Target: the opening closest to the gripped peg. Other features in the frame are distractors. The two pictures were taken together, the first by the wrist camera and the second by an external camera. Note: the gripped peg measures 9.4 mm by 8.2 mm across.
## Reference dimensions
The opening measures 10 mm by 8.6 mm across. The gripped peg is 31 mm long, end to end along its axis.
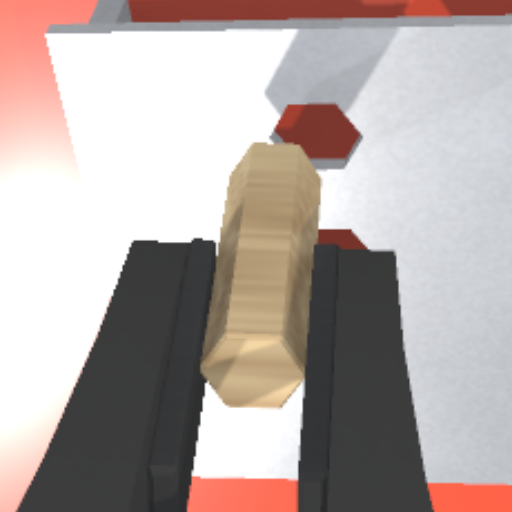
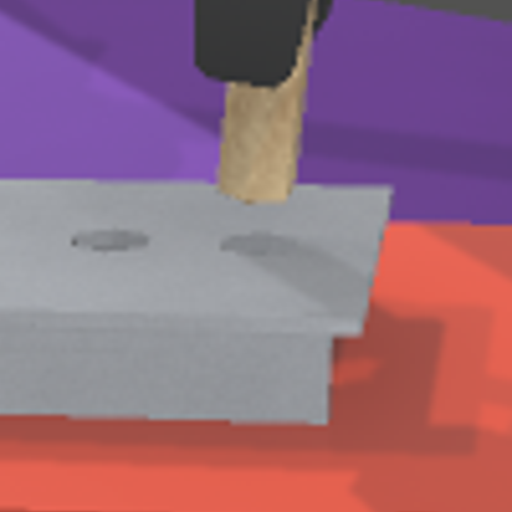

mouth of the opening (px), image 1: (316, 137)
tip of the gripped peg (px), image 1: (275, 175)
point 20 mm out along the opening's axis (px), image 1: (289, 267)
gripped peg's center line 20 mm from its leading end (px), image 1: (261, 296)
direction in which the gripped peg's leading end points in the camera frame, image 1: [0.03, -0.50, 0.87]
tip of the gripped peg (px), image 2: (255, 191)
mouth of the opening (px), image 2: (259, 244)
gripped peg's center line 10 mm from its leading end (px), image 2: (264, 108)
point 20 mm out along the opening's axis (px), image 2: (261, 71)
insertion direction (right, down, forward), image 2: [0.02, 0.92, 0.38]
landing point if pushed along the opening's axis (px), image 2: (254, 235)
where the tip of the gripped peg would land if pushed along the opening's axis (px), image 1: (282, 143)
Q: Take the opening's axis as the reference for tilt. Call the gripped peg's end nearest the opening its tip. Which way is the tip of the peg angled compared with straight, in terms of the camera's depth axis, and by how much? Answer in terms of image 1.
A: Away from the camera, 6.8°
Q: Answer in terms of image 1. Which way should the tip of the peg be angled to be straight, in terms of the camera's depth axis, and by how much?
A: Toward the camera, 6.8°
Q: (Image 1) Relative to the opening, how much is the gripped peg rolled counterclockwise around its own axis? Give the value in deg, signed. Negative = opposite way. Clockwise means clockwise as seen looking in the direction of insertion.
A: -6.9
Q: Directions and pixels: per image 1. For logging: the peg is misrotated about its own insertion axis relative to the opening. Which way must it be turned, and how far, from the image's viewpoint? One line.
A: counterclockwise 6.9 degrees
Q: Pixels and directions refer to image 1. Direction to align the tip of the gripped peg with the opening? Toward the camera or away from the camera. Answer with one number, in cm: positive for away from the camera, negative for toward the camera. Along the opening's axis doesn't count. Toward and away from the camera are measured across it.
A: -0.18
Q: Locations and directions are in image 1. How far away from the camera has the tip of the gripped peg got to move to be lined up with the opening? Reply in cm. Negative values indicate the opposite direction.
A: -0.18
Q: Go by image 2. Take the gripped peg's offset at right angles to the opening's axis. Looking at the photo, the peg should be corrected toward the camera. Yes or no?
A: Yes
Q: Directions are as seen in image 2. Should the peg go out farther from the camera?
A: No
